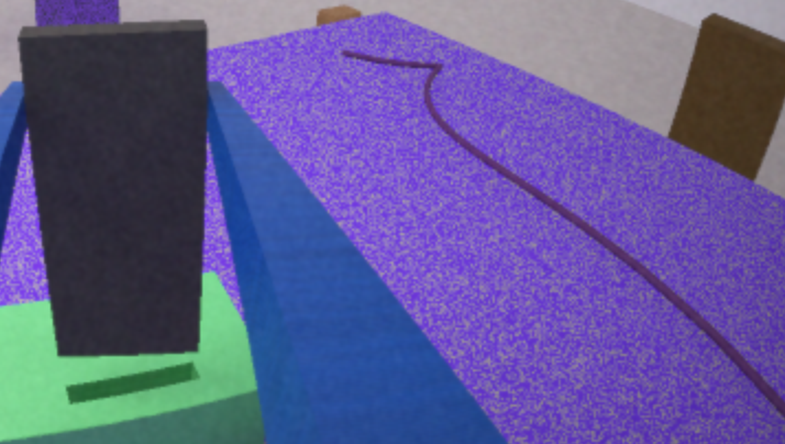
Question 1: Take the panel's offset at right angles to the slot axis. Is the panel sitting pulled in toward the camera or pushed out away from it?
Pulled in toward the camera, 2 mm.
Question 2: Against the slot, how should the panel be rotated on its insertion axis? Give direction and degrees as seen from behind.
Anticlockwise 14°
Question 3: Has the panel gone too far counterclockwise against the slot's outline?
No
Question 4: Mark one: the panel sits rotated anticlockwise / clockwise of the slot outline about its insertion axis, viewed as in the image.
clockwise
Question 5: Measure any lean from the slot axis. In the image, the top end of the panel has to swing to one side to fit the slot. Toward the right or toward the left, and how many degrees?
Toward the right, 2°
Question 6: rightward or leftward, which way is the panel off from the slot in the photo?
leftward
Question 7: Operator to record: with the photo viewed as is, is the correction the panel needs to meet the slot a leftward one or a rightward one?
Rightward
